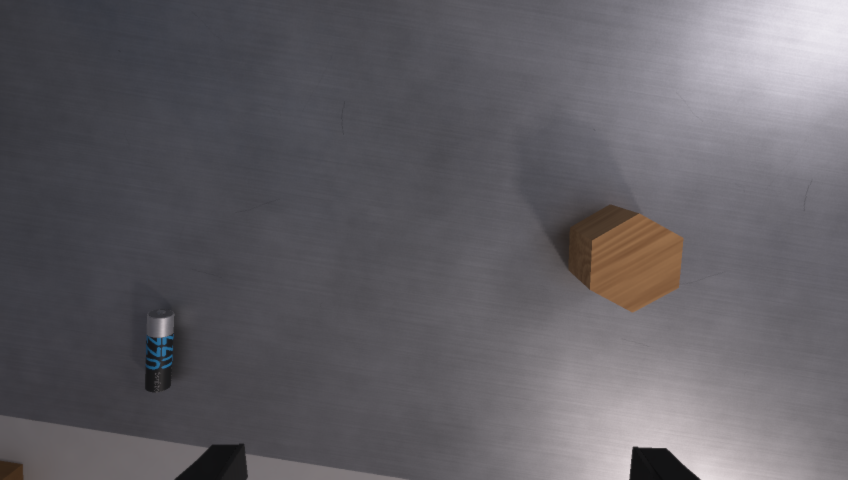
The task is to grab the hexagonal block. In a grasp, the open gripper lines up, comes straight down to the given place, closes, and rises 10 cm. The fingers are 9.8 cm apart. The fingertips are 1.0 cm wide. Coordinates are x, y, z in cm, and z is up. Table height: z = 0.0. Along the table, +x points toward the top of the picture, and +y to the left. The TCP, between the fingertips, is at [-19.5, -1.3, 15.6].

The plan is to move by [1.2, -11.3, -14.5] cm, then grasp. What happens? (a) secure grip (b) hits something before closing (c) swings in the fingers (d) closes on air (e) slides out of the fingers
a

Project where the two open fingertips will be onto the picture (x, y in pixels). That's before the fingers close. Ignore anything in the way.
[547, 266] and [720, 266]

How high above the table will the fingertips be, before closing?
1.1 cm

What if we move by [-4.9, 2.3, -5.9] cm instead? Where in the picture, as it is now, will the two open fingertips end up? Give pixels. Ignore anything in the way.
[261, 461] and [497, 463]

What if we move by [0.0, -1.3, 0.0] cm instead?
[296, 459] and [680, 463]

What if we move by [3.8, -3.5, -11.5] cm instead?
[408, 232] and [606, 231]

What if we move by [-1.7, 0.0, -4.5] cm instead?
[302, 414] and [570, 415]
